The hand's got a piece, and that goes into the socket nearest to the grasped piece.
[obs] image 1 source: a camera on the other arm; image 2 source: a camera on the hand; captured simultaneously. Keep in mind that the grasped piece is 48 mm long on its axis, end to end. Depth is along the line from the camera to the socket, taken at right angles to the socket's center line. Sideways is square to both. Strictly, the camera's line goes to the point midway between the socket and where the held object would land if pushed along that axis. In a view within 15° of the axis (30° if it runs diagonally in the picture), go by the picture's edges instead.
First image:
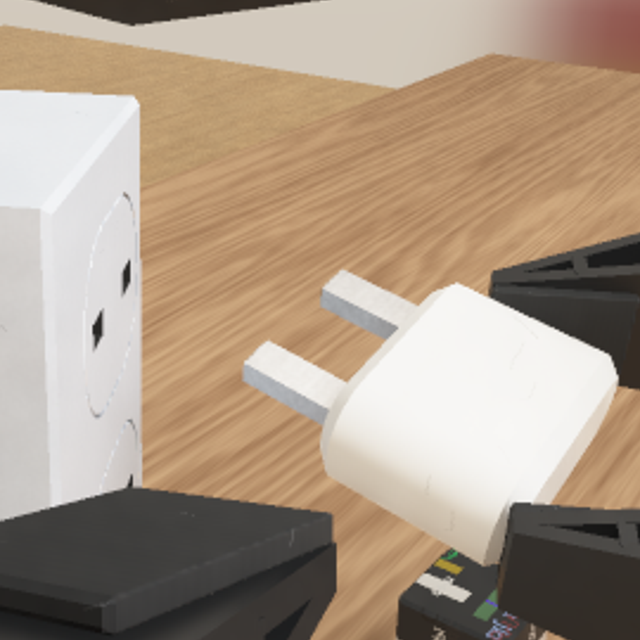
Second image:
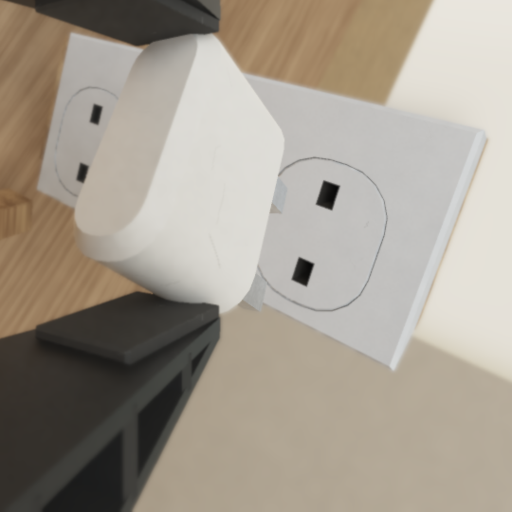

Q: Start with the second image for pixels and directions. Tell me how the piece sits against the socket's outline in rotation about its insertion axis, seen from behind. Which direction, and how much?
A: Counterclockwise, 18 degrees
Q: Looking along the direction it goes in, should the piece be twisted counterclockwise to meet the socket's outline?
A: No.
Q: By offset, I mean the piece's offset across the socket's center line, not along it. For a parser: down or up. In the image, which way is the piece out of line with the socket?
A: up
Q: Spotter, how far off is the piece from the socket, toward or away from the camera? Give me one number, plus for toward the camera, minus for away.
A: -0.9 mm
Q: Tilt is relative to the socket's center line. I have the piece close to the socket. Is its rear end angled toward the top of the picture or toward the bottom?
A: Top
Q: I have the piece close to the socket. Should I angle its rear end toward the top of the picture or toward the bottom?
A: Bottom
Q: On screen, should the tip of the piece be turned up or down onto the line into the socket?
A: up
